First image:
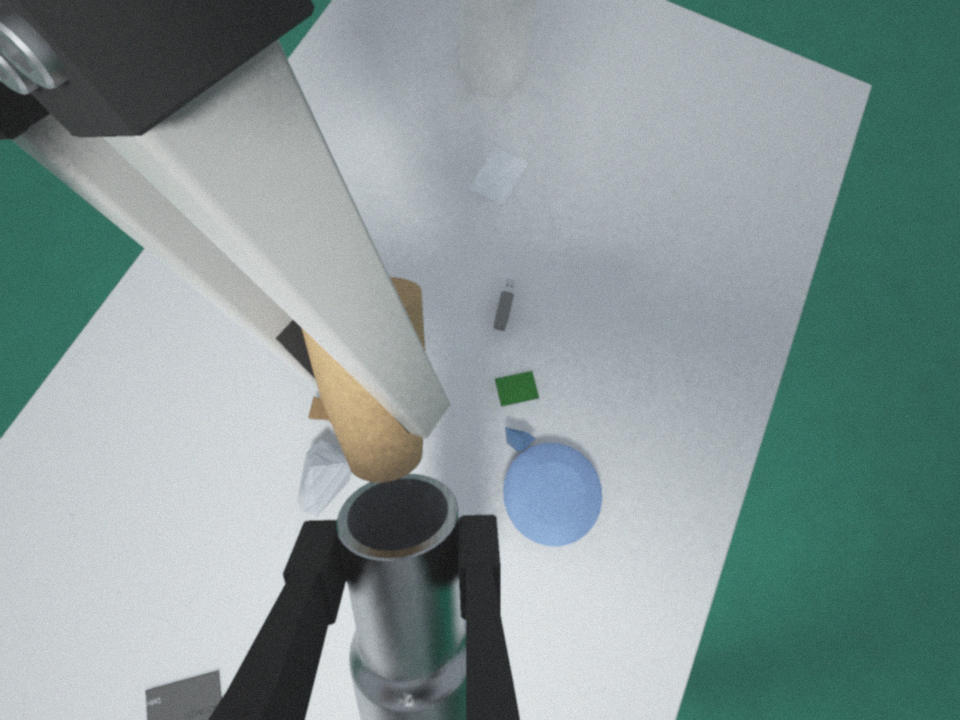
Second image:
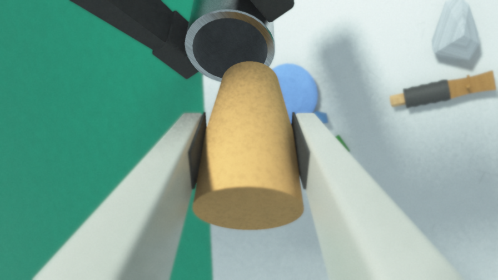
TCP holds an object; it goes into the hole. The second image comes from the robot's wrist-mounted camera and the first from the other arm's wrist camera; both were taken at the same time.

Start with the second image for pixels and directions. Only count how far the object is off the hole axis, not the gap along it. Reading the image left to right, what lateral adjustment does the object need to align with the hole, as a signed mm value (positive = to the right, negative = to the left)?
-7.4 mm
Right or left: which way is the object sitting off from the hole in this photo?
right
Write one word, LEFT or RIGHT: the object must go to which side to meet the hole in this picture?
LEFT
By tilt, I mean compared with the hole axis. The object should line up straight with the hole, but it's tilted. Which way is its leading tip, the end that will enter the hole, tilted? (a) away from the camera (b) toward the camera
a
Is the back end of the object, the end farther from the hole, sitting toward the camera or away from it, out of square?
Toward the camera
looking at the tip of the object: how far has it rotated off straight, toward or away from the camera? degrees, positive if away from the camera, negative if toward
+2.2°
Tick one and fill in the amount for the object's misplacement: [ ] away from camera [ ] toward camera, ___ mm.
Away from camera, 3.6 mm
